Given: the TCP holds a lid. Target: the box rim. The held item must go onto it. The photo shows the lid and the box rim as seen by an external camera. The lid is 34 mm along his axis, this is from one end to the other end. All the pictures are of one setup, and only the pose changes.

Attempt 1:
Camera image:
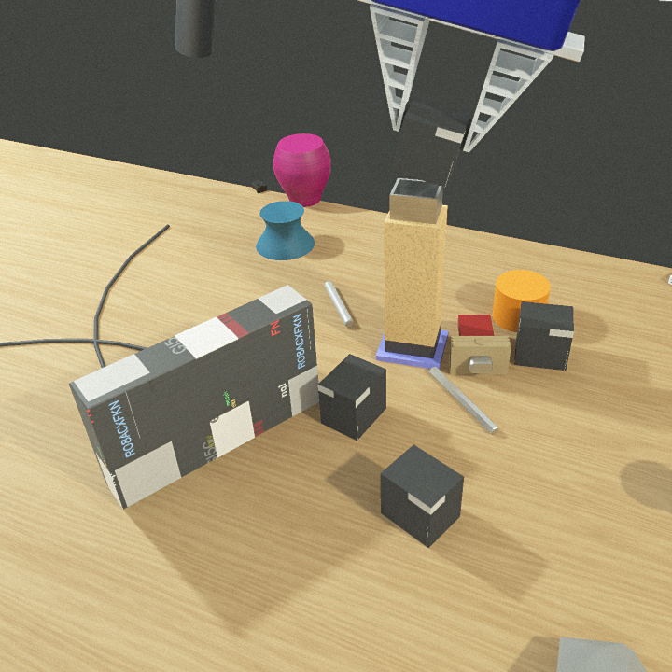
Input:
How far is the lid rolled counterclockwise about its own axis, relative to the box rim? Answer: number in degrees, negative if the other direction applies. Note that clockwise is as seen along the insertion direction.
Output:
0
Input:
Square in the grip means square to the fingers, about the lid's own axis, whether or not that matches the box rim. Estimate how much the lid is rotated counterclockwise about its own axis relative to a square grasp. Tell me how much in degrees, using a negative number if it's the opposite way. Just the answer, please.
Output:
0
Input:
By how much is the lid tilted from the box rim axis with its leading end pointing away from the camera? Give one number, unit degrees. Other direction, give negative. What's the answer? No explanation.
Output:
+3
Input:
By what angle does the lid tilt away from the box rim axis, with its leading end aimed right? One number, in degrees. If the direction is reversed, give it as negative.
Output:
-13

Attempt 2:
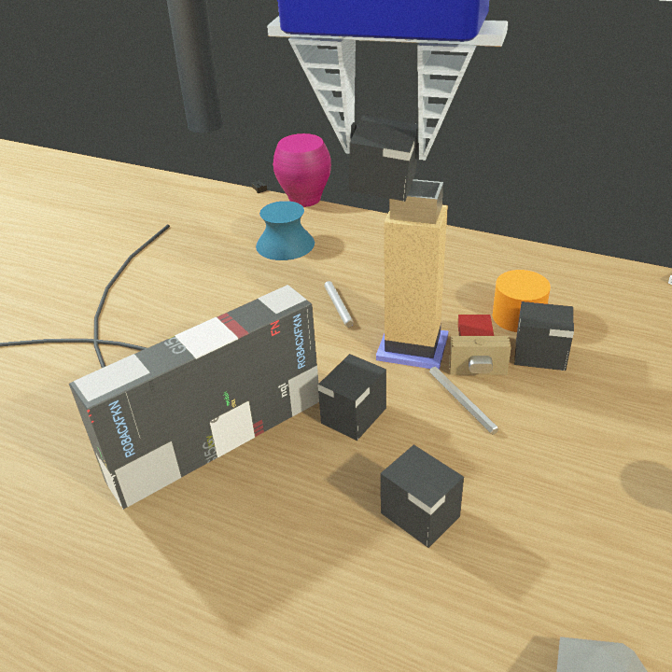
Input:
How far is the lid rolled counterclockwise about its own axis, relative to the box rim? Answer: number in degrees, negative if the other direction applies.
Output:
0
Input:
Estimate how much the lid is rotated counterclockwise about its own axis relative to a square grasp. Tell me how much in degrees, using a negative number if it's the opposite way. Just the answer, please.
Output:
0
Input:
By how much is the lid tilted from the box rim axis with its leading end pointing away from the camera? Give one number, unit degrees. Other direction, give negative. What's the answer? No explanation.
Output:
+11
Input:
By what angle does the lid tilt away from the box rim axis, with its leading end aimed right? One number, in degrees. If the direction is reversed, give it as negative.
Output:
-3

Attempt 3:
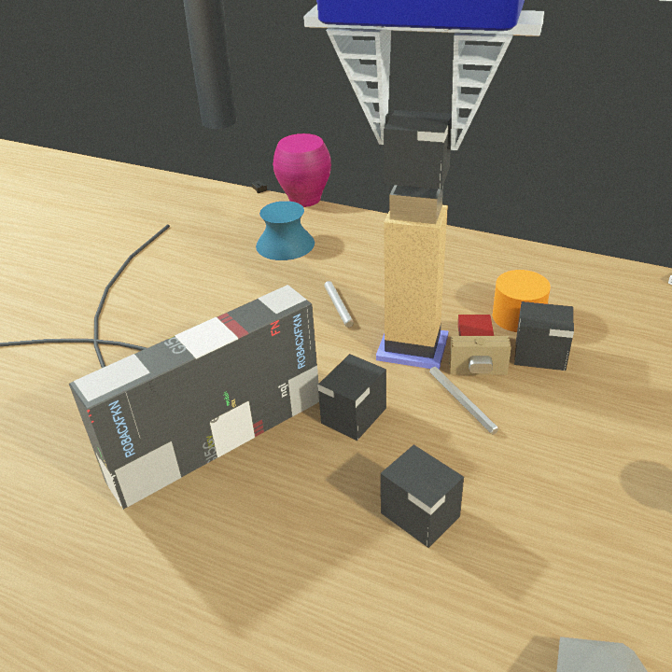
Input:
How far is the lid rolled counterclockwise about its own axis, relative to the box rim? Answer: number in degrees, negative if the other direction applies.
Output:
0
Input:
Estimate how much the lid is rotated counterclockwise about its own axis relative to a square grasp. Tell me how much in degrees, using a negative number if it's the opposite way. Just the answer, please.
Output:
0
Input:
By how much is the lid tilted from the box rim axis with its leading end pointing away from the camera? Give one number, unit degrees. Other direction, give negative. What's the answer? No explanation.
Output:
0
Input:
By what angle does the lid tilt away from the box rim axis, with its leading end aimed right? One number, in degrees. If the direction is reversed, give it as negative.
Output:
0

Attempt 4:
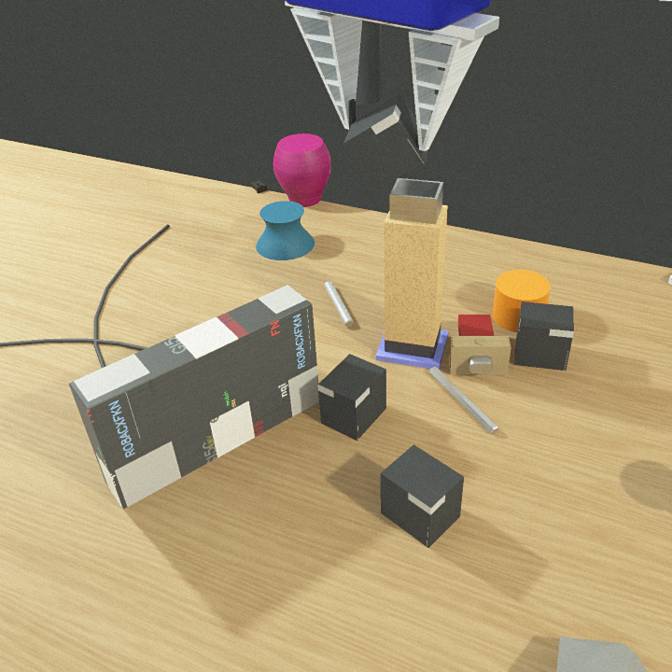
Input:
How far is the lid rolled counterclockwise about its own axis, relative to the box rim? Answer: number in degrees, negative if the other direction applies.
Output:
+4
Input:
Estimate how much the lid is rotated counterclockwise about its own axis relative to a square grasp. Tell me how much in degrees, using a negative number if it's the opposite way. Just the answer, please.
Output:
+32
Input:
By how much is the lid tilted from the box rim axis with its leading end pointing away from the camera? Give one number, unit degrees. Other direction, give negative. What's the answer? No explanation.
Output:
-3
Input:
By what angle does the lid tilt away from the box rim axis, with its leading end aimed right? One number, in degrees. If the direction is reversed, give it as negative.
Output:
+33

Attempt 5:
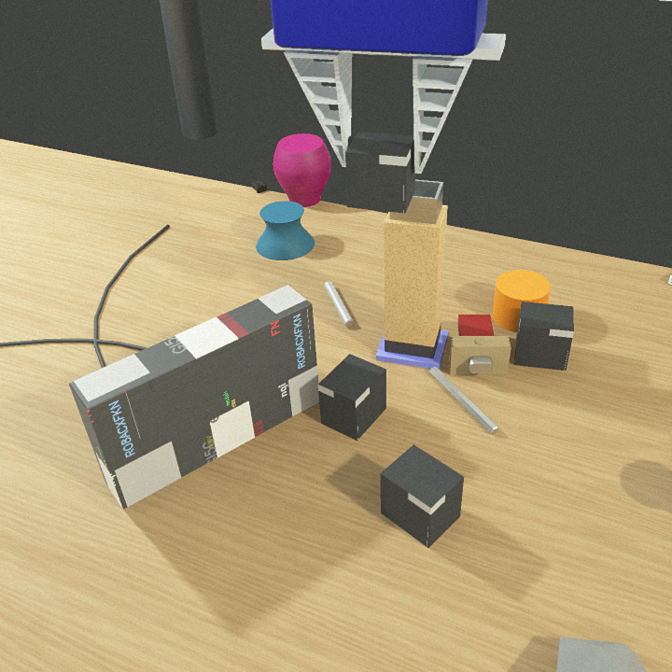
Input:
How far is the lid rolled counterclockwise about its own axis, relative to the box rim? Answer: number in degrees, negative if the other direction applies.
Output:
0
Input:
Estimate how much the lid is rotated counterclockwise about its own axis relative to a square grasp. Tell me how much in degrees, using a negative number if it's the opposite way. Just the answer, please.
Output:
0
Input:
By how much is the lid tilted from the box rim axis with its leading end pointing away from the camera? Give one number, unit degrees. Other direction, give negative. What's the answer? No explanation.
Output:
0
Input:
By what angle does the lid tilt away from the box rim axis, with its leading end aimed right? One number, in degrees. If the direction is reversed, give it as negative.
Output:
0

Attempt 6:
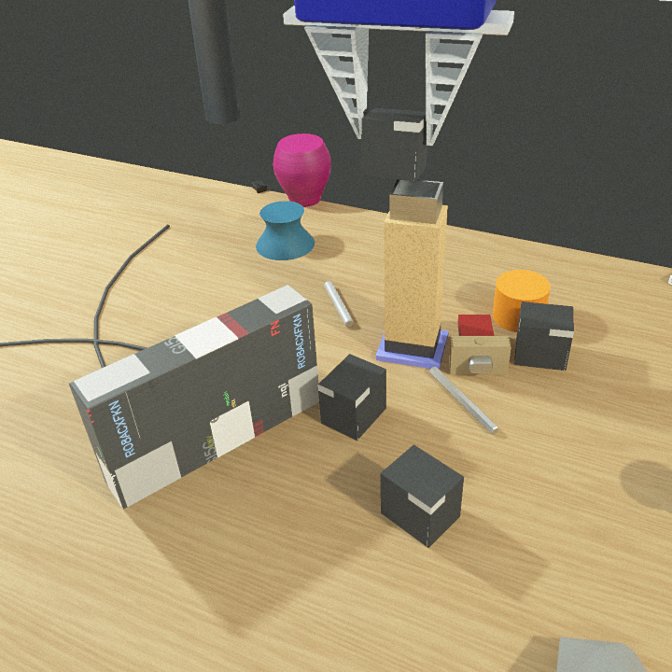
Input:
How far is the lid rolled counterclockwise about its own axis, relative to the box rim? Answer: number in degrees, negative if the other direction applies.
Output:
-2
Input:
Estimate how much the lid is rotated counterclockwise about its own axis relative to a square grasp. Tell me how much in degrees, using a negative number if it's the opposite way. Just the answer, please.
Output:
0
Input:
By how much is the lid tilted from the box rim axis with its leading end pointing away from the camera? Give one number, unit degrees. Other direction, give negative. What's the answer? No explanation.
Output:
-9
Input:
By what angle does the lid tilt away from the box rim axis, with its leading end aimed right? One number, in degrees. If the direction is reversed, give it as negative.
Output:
-2

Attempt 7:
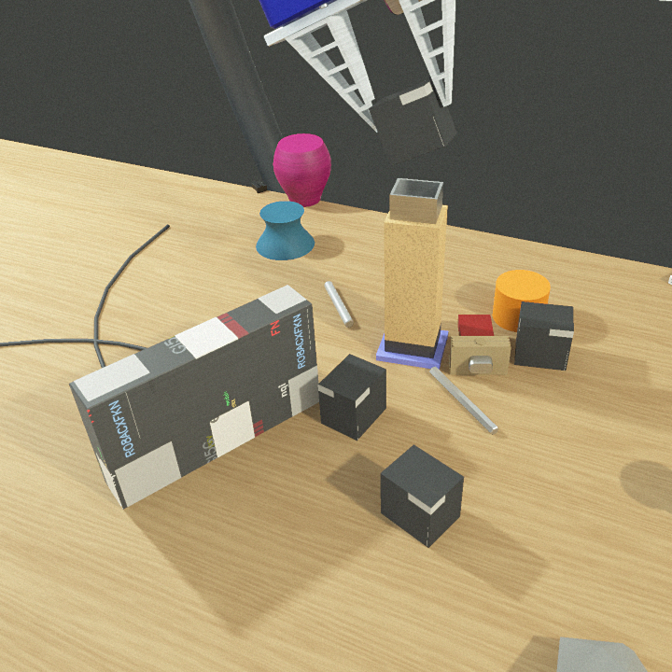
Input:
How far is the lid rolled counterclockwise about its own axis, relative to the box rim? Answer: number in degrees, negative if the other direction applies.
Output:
-2
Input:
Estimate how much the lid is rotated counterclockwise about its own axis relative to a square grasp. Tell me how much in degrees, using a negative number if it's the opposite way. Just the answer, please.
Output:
0
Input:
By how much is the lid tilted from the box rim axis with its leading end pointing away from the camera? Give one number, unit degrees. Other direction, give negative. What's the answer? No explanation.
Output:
-15
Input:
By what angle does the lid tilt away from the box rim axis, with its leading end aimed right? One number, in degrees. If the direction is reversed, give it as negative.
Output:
+22
